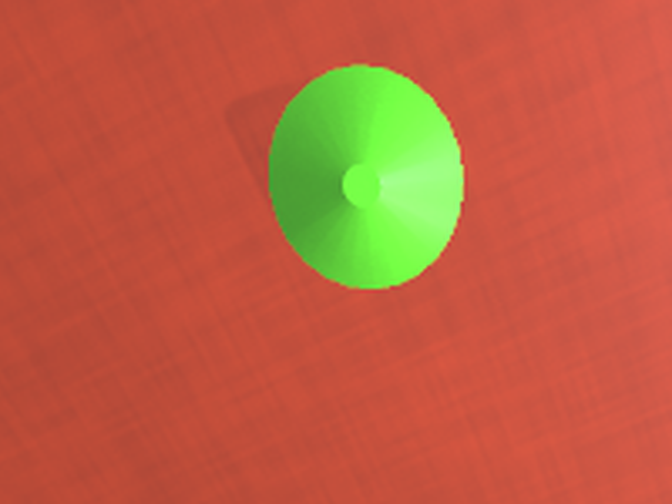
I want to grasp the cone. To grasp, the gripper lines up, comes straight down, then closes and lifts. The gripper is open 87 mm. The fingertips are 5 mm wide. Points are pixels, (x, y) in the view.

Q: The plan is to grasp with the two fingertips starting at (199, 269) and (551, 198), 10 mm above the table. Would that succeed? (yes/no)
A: no
